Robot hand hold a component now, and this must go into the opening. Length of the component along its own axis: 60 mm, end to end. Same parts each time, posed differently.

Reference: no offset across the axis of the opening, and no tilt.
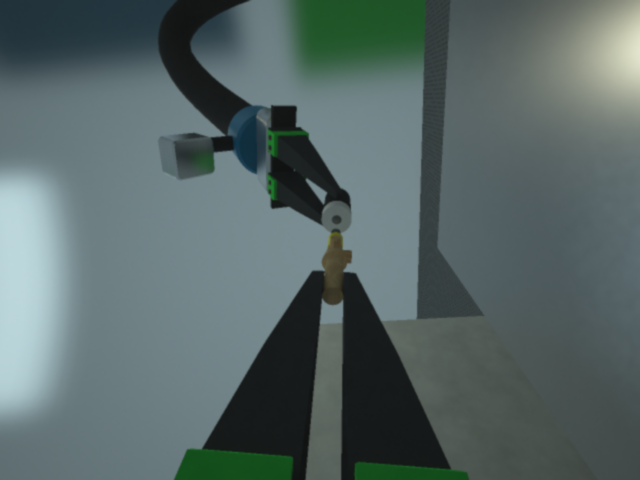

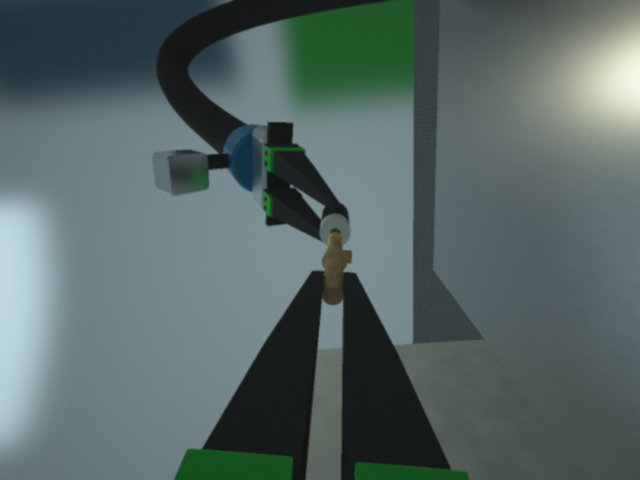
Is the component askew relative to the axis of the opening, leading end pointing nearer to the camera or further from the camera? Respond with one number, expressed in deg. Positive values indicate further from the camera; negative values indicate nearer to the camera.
-4

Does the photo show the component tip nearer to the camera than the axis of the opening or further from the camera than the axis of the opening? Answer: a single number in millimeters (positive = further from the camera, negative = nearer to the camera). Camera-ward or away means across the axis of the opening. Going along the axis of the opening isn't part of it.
-4
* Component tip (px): (335, 232)
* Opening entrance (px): (335, 232)
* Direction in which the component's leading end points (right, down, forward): [0.06, -0.41, 0.91]

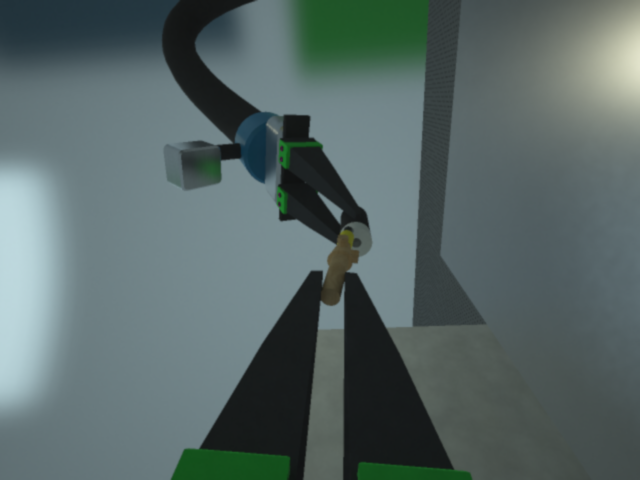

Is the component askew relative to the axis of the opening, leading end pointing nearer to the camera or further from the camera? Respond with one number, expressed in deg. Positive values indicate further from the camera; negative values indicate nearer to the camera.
-1

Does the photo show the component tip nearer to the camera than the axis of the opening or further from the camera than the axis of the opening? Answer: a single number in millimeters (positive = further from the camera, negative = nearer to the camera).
-9
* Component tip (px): (348, 230)
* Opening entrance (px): (356, 242)
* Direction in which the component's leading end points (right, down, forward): [0.19, -0.43, 0.88]

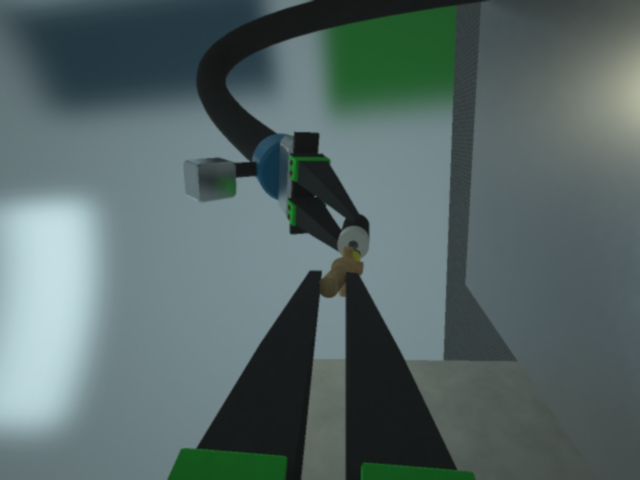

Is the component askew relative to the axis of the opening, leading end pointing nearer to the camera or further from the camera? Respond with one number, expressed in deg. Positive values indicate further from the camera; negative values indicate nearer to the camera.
8

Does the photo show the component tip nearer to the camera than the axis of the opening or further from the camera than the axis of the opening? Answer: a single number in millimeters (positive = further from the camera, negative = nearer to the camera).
2
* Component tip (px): (356, 254)
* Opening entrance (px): (353, 245)
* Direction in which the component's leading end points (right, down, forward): [0.27, -0.16, 0.95]

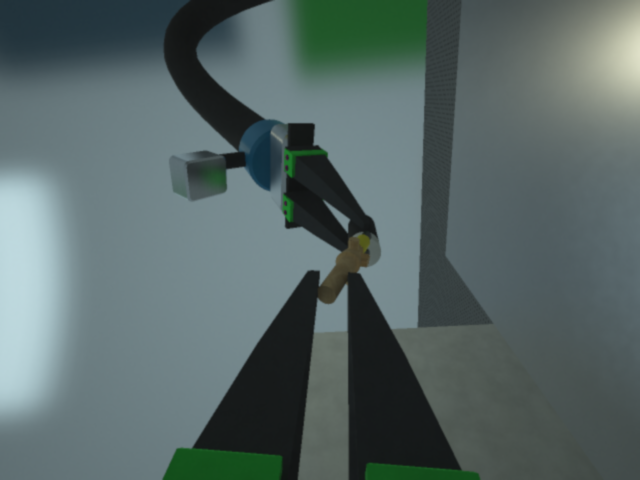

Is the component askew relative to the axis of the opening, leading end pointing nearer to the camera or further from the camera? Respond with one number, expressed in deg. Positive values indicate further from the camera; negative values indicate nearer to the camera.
4

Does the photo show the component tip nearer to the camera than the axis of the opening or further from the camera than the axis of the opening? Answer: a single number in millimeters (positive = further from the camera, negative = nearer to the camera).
-11
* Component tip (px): (366, 235)
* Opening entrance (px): (364, 253)
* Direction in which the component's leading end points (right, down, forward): [0.37, -0.38, 0.85]

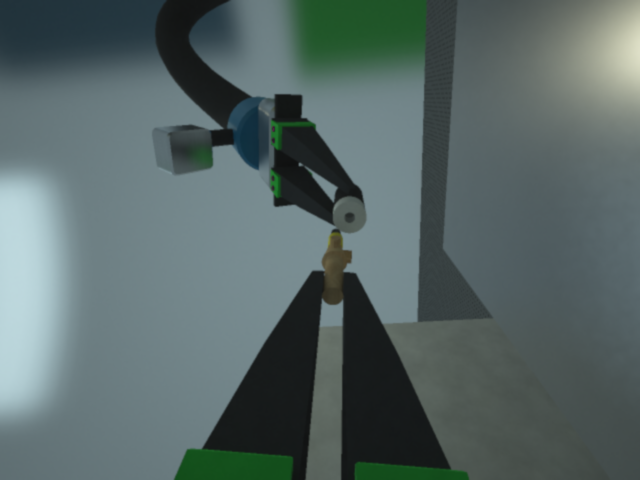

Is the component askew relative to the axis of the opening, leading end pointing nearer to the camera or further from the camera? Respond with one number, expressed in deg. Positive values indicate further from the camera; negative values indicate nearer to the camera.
0

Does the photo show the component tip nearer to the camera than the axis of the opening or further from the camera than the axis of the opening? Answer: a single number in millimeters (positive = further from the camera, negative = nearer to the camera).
8
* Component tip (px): (335, 232)
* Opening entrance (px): (349, 217)
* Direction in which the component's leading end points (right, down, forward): [0.06, -0.41, 0.91]

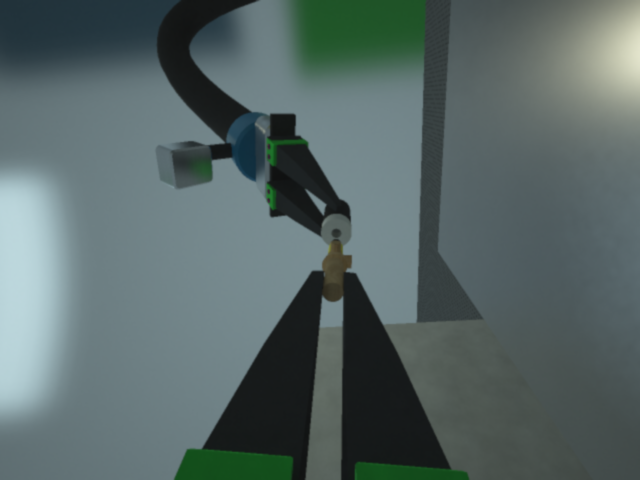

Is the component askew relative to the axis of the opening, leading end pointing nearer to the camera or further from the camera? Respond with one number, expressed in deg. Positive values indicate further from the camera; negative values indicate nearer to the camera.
7

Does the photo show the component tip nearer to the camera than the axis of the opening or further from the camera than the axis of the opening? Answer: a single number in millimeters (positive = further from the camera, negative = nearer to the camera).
0
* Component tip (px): (336, 243)
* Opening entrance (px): (336, 233)
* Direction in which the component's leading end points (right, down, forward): [0.07, -0.29, 0.96]
